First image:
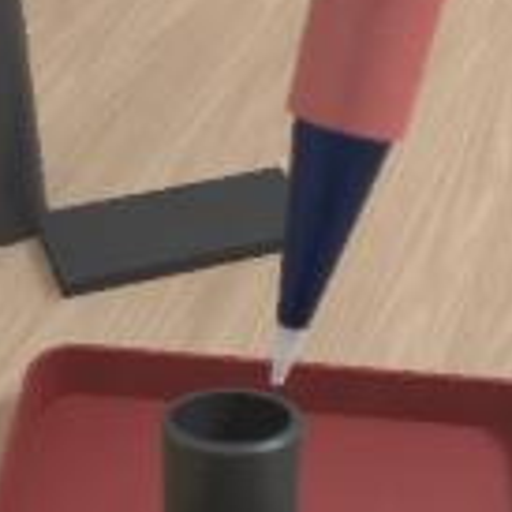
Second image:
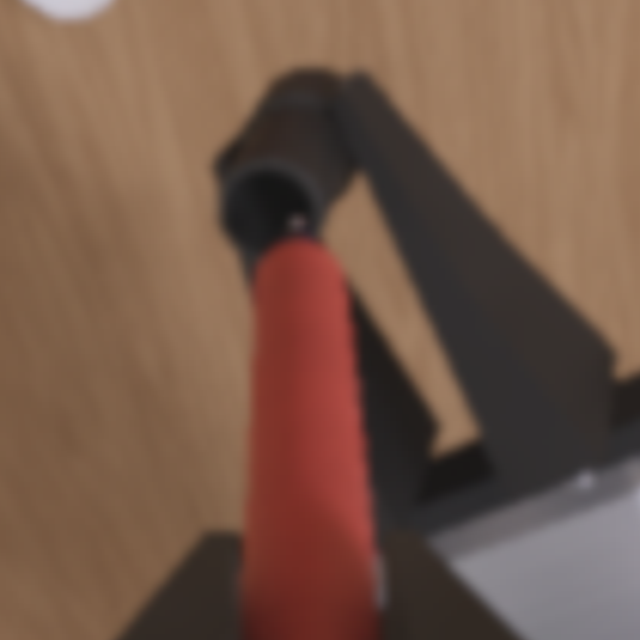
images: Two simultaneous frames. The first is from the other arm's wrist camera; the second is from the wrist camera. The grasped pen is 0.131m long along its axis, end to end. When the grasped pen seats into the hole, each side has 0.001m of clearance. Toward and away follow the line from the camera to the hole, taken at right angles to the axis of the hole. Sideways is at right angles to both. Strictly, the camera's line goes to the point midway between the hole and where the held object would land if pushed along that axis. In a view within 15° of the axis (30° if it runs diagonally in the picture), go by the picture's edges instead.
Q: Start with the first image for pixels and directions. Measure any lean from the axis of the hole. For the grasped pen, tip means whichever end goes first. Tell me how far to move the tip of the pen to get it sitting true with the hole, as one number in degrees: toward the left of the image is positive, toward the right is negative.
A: -12°

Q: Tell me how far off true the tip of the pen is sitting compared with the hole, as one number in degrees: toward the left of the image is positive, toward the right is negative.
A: 12°

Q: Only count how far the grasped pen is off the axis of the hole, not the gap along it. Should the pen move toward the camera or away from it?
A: away

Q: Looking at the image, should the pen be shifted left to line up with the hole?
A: Yes

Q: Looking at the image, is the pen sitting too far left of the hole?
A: No

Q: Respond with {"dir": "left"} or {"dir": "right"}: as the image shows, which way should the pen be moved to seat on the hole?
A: {"dir": "left"}
